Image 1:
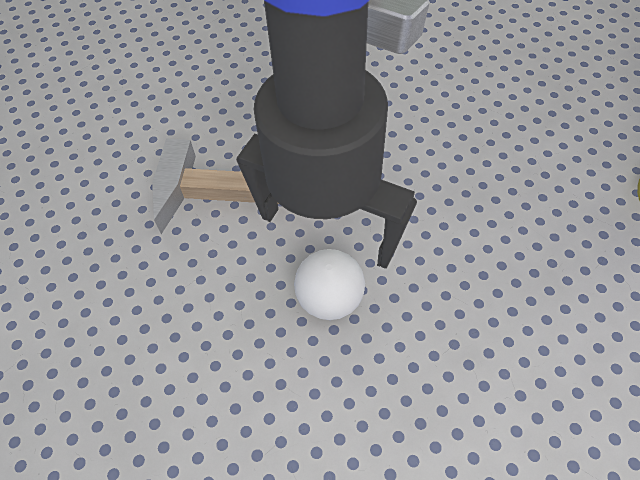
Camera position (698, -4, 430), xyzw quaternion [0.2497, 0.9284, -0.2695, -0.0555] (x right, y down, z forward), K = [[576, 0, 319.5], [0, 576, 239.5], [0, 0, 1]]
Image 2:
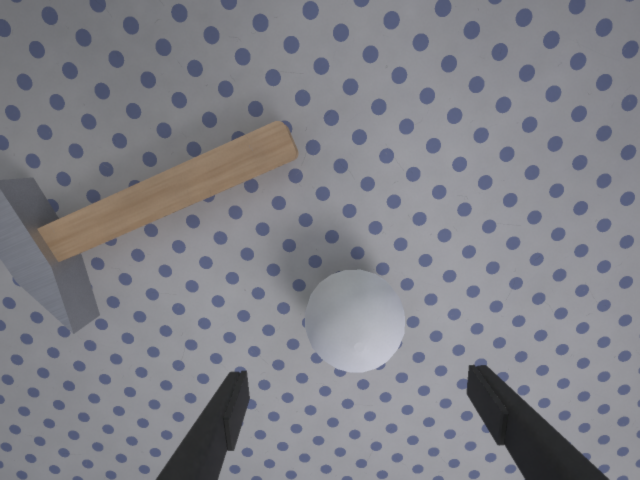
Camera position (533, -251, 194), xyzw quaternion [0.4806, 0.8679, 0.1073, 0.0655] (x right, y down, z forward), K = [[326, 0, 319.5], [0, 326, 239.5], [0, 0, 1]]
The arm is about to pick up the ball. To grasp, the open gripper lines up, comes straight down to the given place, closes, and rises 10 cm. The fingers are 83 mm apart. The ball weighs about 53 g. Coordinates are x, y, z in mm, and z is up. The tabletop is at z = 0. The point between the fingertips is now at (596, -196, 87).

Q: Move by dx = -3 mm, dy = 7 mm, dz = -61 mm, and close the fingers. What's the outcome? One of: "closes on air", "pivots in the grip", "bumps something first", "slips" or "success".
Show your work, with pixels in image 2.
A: Open fingertips: (285, 312) and (432, 308)
Their height above the table: 26 mm
Way in: clear.
The fingers overlap it by 30 mm from their tips.
Width at the pads: 54 mm
Once gripped, the pads press on it head-on.
Weight: about 53 g
Center of mass: (354, 318), 4 mm horizontally from the middle of where it's gripped
The pads can hold that.
Answer: success

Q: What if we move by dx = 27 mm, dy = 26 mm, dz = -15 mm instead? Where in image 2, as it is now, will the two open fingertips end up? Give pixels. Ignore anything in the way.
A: (277, 430) and (460, 426)

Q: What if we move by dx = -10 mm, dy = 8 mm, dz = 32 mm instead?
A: (265, 446) and (559, 440)

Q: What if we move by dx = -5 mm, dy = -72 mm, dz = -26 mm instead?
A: (120, 258) and (313, 252)

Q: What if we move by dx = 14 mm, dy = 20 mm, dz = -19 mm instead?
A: (281, 399) and (464, 394)
